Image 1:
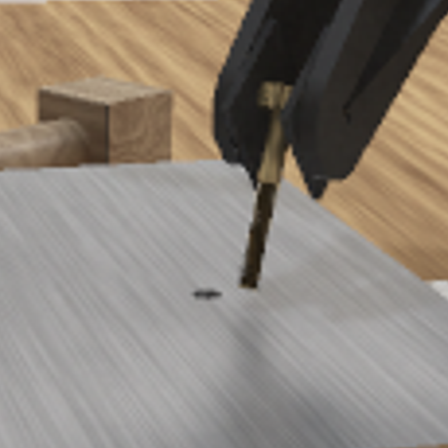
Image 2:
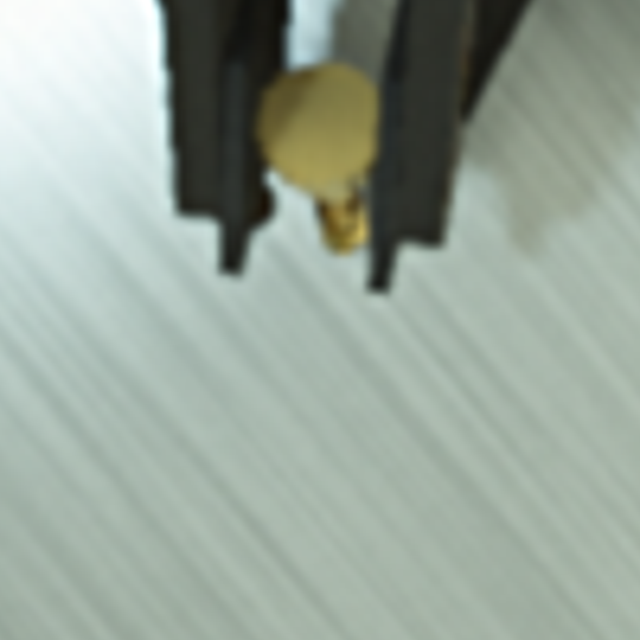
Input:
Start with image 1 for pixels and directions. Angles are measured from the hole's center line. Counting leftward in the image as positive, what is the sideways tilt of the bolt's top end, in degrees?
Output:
-10°
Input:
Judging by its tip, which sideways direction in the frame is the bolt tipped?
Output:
Left
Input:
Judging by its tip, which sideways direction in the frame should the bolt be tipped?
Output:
Right
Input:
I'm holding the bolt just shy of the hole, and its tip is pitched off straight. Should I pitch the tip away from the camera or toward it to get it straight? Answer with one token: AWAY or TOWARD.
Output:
AWAY
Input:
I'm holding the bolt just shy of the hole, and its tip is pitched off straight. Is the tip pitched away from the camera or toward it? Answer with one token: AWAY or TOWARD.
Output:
TOWARD
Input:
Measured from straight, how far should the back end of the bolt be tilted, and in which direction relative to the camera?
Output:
19°, toward the camera
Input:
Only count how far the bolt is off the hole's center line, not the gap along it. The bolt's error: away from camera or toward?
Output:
Toward the camera.
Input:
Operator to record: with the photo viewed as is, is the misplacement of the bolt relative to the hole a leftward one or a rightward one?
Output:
Rightward
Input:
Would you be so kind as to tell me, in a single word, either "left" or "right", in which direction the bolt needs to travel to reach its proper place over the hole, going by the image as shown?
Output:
left
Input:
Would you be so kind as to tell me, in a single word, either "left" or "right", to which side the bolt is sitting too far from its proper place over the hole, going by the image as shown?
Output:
right
